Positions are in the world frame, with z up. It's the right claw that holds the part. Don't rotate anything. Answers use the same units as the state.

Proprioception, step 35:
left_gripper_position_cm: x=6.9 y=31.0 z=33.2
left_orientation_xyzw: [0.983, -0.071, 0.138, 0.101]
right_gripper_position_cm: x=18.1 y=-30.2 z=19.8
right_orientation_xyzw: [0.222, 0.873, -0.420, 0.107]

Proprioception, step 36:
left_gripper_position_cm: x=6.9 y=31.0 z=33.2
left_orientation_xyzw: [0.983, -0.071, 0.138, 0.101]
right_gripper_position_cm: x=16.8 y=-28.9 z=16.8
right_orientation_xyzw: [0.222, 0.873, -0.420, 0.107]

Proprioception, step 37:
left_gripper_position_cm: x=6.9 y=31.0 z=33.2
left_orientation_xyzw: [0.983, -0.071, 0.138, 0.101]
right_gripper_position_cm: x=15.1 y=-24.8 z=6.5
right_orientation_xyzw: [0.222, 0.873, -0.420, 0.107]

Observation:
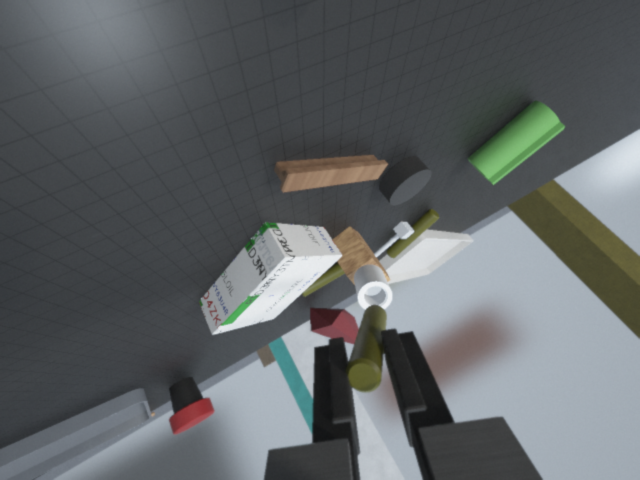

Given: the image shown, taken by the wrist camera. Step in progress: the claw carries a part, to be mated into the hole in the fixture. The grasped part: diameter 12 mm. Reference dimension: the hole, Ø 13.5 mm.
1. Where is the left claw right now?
x=6.9 y=31.0 z=33.2
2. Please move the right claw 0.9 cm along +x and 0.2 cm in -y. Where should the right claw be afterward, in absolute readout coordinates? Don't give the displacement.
x=16.0 y=-25.0 z=6.5
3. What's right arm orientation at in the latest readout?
[0.222, 0.873, -0.420, 0.107]
